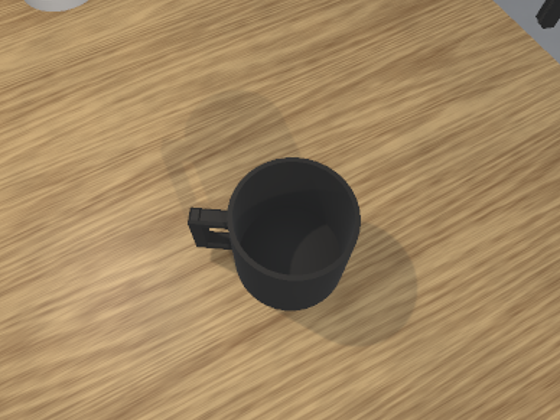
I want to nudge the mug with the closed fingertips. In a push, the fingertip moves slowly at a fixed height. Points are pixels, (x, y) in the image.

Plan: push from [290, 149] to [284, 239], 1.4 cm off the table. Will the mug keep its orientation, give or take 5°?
Yes.
